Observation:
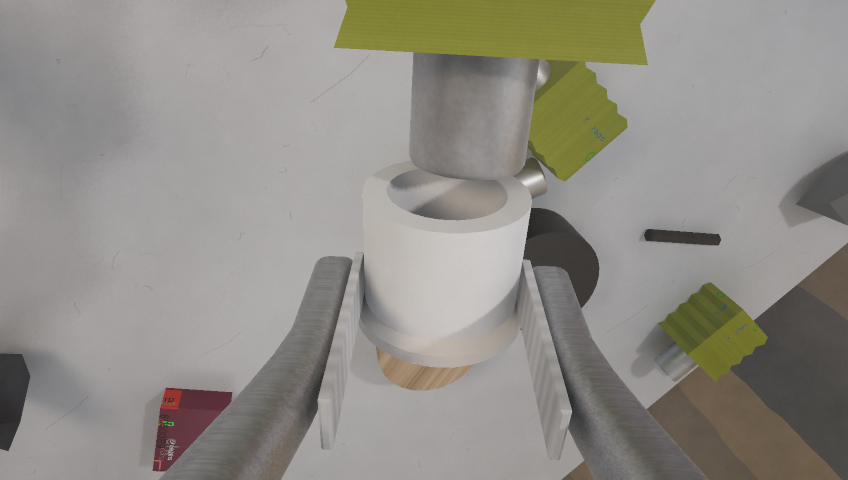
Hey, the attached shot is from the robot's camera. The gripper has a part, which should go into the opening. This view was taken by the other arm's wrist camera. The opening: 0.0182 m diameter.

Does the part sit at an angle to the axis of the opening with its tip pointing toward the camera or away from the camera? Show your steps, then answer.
If it were straight, the part would be seen about 68° from end-on
It's seen about 73° from end-on
Its tail end leans 73 - 68 = 5° away from the camera, so its tip points toward the camera
Answer: toward
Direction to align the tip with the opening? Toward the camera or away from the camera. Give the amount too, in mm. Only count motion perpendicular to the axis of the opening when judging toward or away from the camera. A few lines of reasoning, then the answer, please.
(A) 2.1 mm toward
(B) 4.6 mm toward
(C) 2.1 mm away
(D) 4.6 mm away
Tip at (466, 162), opening at (447, 191)
Gap along the axis ≈ 2.9 mm
Pushed straight in, it lands at (464, 179)
Its miss has a component of 12.6 px away from the camera
Scale that way ≈ 2.75 px/mm
Offset = 12.6 / 2.75 = 4.6 mm
Answer: B
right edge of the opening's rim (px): (507, 195)
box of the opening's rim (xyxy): [386, 166, 507, 220]
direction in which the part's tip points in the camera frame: [-0.06, 0.90, 0.43]
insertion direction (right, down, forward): [-0.04, 0.86, 0.51]
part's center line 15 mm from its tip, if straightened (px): (475, 62)
